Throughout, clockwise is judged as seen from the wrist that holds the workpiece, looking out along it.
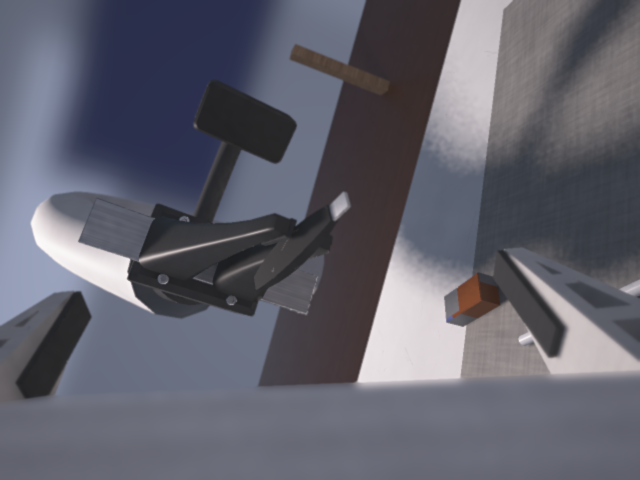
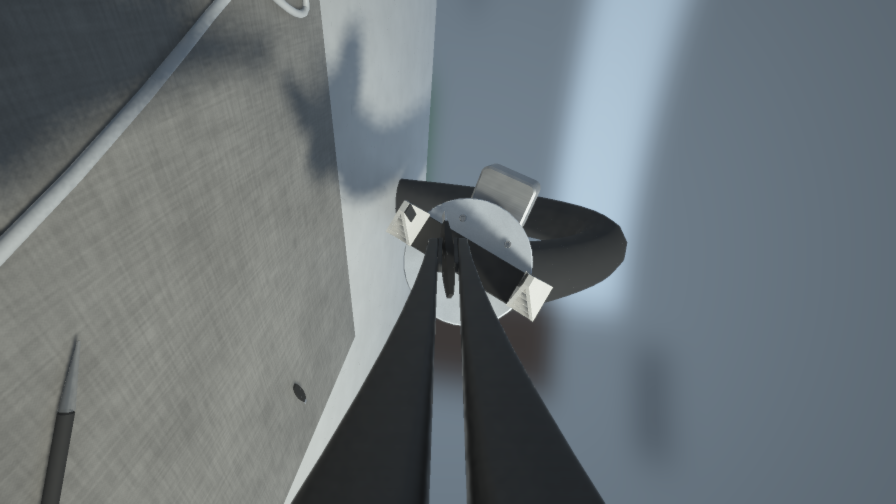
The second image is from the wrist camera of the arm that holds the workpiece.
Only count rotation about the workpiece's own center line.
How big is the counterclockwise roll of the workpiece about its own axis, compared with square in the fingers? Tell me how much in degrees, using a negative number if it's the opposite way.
-17.8
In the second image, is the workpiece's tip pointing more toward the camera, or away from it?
away
